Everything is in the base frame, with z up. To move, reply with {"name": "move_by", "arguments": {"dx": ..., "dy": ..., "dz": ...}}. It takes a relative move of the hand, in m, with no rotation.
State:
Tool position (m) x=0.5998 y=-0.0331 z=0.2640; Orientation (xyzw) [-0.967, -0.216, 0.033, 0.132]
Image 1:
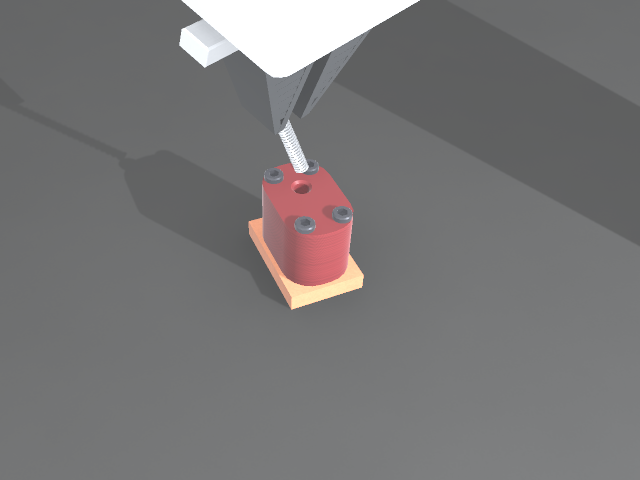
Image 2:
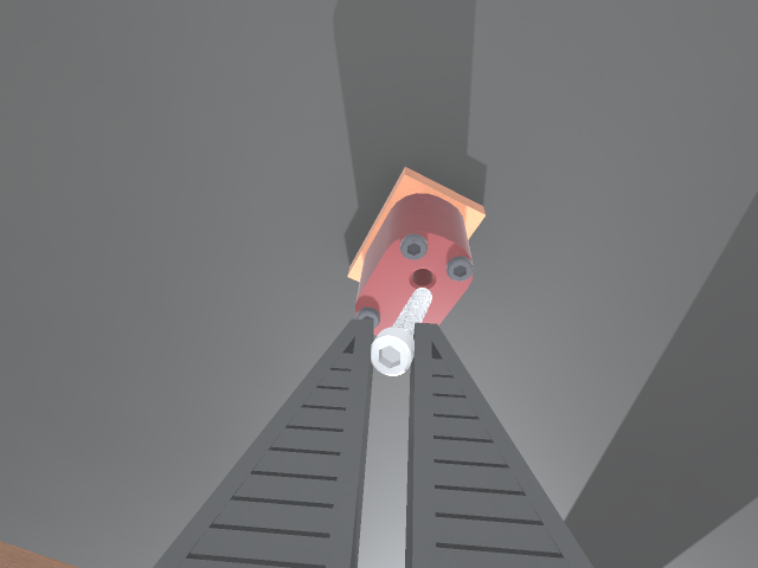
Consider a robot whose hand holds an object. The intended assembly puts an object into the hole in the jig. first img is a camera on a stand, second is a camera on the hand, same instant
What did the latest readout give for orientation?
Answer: [-0.967, -0.216, 0.033, 0.132]

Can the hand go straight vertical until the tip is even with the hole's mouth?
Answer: {"name": "move_by", "arguments": {"dx": 0.0000, "dy": 0.0000, "dz": -0.0079}}
